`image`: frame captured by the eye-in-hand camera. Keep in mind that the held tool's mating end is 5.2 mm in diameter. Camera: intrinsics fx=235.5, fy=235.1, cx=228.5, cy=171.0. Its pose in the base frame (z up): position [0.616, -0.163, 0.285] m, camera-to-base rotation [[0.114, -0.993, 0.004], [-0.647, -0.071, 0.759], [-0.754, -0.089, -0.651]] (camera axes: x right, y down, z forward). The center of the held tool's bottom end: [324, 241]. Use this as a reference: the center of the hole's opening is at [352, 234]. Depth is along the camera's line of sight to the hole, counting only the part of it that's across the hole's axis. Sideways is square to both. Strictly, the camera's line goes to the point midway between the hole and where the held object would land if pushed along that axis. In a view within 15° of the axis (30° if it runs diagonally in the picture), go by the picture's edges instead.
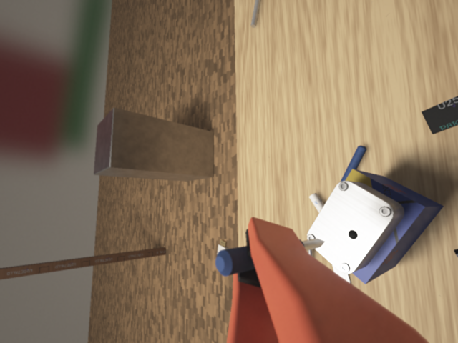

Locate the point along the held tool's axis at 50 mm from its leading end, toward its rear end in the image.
[269, 253]
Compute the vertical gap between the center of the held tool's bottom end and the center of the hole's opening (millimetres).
41.6 mm
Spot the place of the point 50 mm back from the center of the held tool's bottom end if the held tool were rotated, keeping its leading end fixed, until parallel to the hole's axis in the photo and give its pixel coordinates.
[269, 253]
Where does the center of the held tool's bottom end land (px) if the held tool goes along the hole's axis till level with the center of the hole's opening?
[353, 235]
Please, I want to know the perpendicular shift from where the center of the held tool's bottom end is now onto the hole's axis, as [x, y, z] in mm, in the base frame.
[0.3, 0.6, 0.0]
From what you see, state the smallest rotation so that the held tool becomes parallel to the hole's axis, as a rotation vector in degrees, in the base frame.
[0, 0, 0]
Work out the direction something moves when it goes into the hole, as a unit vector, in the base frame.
[0.00, 0.00, -1.00]
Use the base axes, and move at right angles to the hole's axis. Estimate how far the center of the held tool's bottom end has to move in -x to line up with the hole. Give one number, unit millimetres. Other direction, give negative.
-0.3
